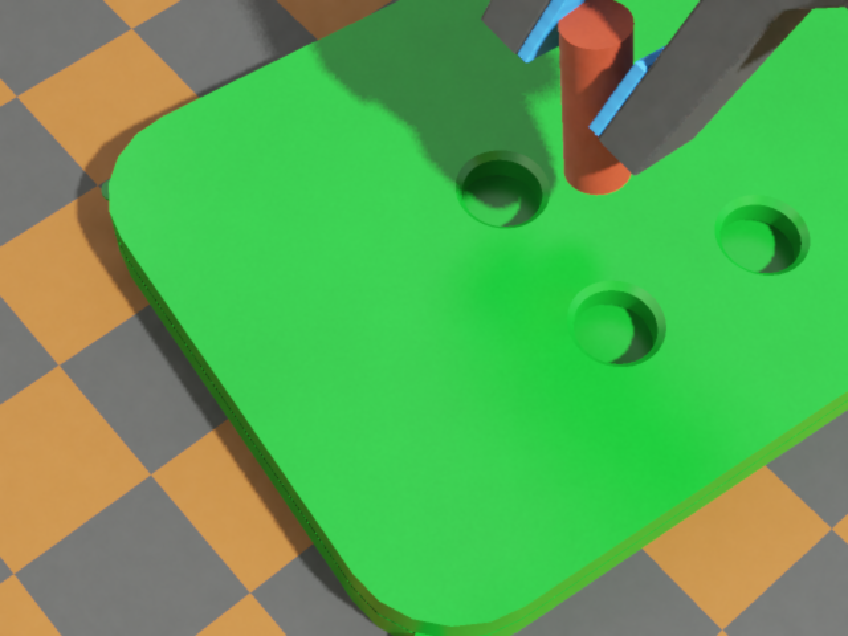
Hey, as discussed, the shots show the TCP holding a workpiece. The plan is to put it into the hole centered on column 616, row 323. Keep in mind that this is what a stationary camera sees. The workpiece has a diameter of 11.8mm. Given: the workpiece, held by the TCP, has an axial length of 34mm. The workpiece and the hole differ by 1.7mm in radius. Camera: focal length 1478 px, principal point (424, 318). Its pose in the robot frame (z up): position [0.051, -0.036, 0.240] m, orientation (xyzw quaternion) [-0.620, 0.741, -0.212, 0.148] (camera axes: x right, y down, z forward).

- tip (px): (597, 169)
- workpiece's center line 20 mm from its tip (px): (596, 87)
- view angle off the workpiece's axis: 42°
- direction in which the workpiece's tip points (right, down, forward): [0.10, 0.59, 0.80]
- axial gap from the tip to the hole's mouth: 16.7 mm
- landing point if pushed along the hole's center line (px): (584, 222)
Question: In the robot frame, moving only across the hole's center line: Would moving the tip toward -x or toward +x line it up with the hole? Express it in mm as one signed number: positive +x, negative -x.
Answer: -21.8
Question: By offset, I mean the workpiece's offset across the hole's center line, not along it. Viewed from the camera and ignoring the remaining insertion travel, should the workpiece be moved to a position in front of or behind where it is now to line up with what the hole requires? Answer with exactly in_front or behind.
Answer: in_front
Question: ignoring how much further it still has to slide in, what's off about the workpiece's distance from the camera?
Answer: it's too far
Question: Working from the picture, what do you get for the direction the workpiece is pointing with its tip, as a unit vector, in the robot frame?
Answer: [-0.14, -0.12, -0.98]
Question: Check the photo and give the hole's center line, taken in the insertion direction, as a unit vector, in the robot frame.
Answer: [0.00, 0.00, -1.00]
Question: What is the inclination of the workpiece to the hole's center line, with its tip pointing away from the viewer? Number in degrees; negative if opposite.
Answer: -4
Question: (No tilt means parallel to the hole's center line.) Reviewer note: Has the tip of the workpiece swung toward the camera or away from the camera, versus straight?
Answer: The tip has swung 4° toward the camera.
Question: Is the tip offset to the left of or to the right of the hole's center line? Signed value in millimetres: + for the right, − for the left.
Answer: -10.4
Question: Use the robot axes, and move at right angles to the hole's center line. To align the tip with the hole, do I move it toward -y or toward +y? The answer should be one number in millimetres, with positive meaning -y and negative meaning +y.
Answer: 0.5
